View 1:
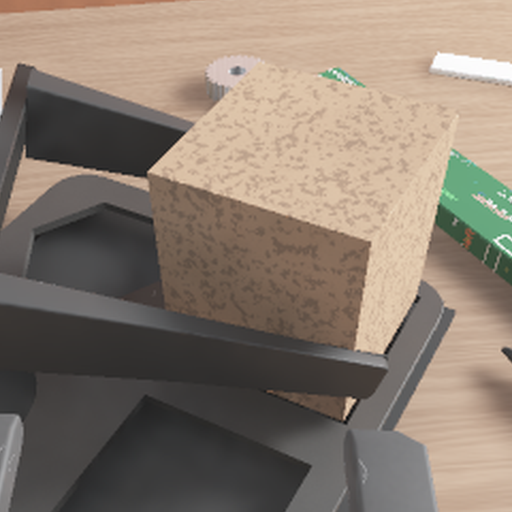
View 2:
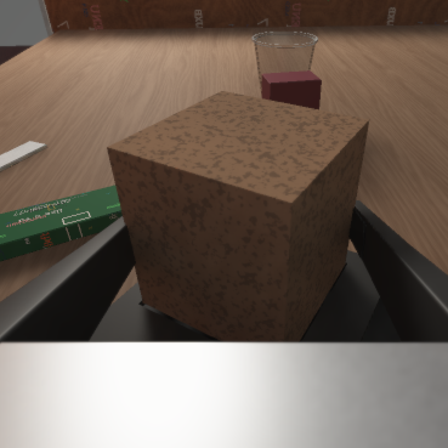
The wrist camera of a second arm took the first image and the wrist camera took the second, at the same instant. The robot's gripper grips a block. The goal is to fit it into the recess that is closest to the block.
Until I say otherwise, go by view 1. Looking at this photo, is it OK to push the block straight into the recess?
Yes. It's lined up and straight, so guide it straight in.

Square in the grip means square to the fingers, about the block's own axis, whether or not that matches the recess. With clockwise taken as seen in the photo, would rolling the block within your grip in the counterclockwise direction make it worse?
No
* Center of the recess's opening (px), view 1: (297, 324)
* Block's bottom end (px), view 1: (296, 324)
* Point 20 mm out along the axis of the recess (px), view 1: (301, 276)
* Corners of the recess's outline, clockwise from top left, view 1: (258, 243), (421, 297), (346, 425), (168, 354)
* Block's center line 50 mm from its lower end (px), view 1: (305, 187)
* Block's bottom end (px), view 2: (249, 282)
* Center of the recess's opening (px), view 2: (248, 282)
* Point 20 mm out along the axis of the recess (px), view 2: (248, 243)
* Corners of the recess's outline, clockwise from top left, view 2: (137, 303), (227, 222), (347, 263), (282, 374)
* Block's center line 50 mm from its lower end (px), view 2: (248, 171)
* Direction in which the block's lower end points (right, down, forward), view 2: [-0.01, 0.81, 0.58]
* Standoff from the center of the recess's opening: 0.4 mm
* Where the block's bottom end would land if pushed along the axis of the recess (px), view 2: (249, 283)
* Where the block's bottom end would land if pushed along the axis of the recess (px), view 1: (296, 325)
